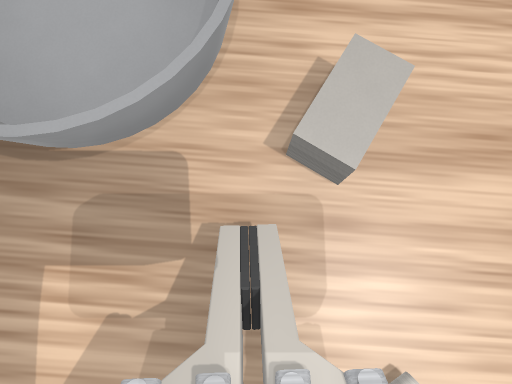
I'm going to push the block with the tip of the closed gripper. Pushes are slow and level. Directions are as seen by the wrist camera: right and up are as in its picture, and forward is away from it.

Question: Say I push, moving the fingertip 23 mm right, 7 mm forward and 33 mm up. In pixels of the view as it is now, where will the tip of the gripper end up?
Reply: [318, 145]

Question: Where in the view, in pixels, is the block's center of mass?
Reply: [346, 113]

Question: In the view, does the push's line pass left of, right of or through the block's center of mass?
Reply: Through it

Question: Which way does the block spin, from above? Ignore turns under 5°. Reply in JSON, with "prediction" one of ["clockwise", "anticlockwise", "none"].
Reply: {"prediction": "none"}
